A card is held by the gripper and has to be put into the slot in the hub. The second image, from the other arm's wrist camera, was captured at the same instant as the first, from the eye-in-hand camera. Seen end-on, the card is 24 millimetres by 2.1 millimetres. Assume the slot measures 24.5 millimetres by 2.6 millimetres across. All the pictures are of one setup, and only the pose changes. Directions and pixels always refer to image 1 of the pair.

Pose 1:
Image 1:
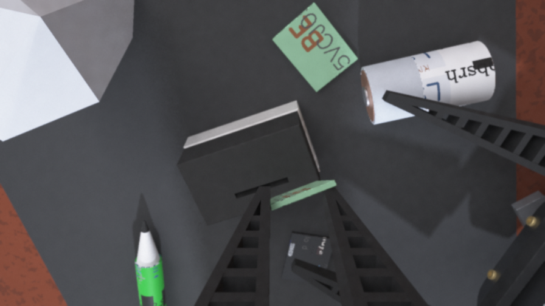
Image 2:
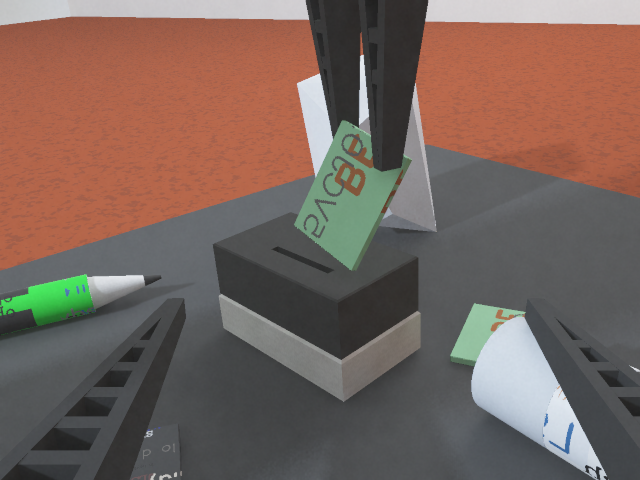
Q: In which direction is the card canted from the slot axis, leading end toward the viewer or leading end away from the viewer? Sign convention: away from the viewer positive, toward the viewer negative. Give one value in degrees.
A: +28
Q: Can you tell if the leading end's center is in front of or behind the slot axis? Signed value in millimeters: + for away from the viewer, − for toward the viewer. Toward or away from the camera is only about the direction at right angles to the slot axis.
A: -1.9
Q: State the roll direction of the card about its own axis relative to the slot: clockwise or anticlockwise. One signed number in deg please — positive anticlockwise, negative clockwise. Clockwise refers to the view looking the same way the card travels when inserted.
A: -1
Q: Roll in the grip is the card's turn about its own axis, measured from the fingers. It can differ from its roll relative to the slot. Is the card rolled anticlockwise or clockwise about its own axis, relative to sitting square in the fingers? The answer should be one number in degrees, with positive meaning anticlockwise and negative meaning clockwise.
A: +20
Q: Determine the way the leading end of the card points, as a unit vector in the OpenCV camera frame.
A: [-0.10, 0.09, 0.99]
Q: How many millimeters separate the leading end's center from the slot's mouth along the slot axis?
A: 8.3 mm

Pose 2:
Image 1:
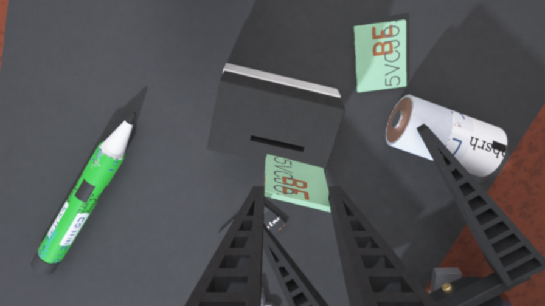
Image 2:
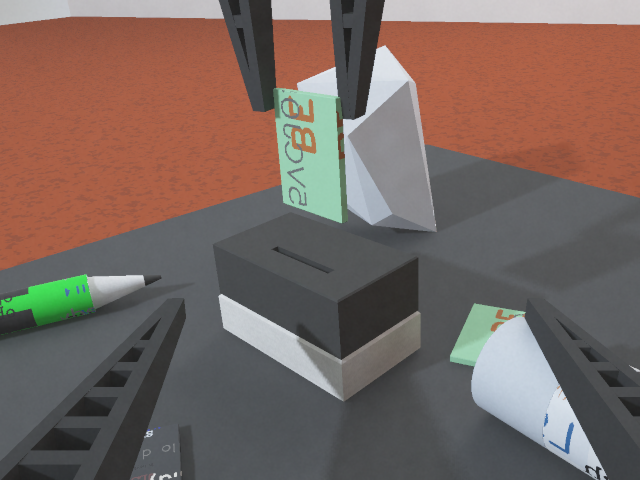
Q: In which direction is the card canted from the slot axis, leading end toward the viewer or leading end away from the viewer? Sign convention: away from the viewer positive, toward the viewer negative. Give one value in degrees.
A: +1
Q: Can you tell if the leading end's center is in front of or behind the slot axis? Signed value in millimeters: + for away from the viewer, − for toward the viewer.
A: +2.2
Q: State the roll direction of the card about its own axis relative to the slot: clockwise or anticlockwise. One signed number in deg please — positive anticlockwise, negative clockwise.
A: -2
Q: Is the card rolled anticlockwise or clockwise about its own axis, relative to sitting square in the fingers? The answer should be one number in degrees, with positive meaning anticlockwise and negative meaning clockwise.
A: -15
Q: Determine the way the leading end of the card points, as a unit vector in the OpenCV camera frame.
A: [0.01, -0.39, 0.92]
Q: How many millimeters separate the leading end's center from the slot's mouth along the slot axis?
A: 16.6 mm

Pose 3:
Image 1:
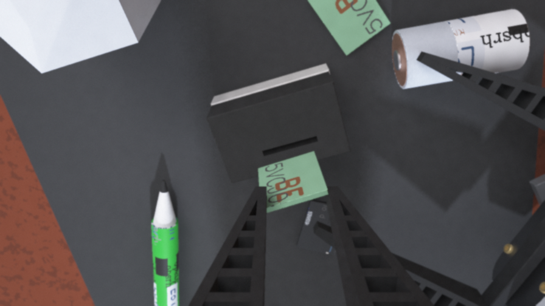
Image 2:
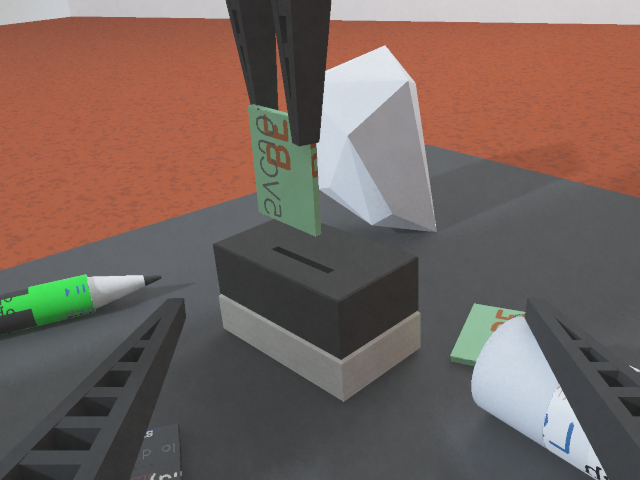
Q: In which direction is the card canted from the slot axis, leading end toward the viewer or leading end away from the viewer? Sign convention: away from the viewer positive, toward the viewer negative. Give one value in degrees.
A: -1
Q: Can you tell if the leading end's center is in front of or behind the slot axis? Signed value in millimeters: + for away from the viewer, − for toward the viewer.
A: +2.0
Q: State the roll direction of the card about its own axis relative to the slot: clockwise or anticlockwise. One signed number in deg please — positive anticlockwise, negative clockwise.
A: +1
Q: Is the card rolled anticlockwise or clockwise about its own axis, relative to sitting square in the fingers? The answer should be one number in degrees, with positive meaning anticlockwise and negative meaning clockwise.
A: +18
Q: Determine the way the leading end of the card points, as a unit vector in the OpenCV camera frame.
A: [-0.06, -0.41, 0.91]
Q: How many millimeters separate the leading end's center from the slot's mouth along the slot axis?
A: 11.3 mm

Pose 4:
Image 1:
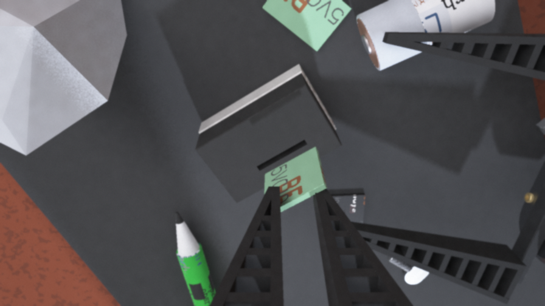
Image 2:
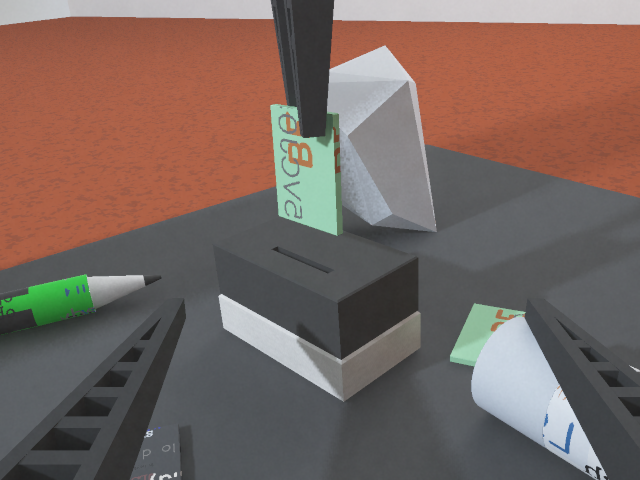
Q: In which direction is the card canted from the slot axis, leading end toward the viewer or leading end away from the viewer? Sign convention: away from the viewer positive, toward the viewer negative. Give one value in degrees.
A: +2
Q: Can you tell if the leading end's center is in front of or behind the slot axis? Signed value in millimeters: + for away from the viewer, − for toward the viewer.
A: -2.1
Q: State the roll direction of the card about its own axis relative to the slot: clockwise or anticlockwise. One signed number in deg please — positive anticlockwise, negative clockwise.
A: 0
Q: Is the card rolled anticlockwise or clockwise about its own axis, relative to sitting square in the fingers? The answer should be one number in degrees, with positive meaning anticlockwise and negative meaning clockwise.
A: +31
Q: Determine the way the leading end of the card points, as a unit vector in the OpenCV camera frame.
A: [0.00, -0.40, 0.92]
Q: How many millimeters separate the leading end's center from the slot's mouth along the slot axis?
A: 11.8 mm

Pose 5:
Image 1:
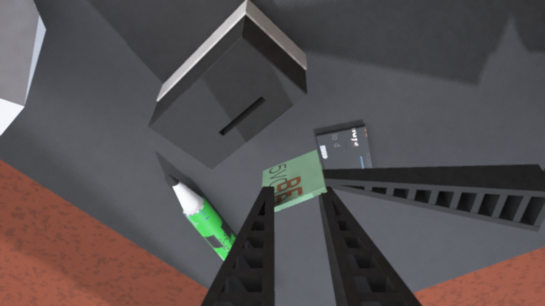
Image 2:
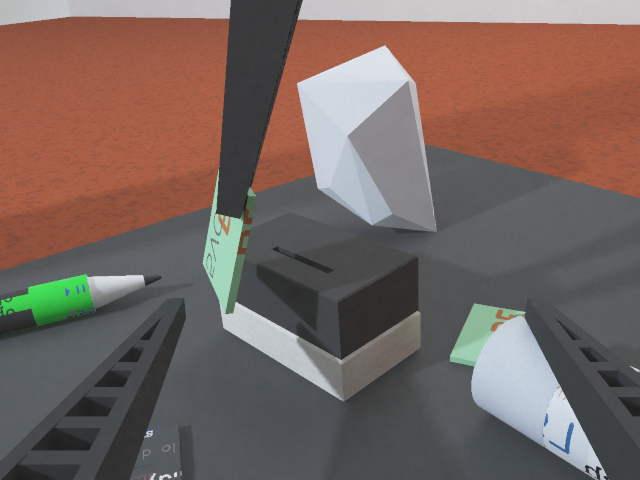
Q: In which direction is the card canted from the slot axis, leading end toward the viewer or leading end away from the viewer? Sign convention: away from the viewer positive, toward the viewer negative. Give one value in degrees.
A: +17
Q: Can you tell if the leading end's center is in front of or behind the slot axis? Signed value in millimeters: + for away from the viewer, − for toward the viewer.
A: +20.2
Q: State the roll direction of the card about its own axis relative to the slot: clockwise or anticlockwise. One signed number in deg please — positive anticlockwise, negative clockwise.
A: -21
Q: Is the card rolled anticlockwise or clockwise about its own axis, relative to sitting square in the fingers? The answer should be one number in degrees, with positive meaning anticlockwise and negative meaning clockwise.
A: +24
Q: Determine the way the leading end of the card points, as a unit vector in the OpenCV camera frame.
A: [0.00, -0.40, 0.92]
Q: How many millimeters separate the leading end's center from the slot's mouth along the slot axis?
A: 2.6 mm

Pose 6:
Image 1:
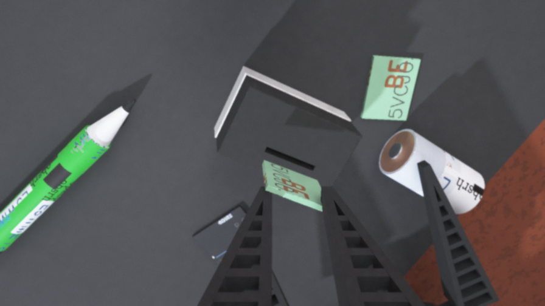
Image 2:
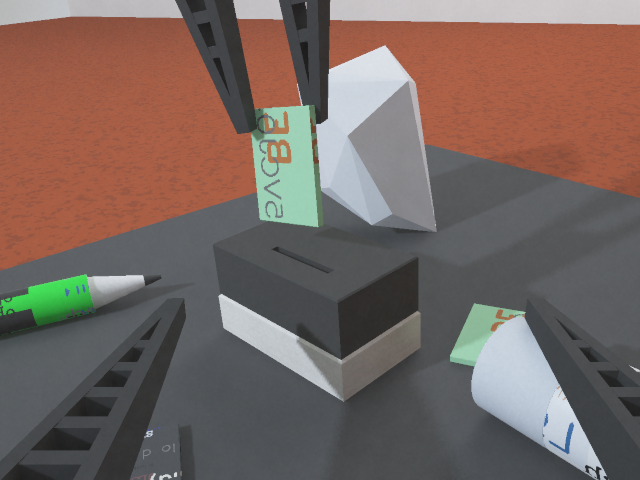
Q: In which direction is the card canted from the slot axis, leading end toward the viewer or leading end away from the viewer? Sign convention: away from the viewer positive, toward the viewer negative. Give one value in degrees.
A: +12
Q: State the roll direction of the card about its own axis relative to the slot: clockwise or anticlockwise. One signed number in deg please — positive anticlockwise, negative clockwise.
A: +3
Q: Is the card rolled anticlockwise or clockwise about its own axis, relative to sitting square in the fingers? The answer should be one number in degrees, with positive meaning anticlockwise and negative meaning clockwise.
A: -22
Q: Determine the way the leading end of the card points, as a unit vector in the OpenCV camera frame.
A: [-0.06, -0.24, 0.97]
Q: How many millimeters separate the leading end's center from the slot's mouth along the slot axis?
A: 11.4 mm
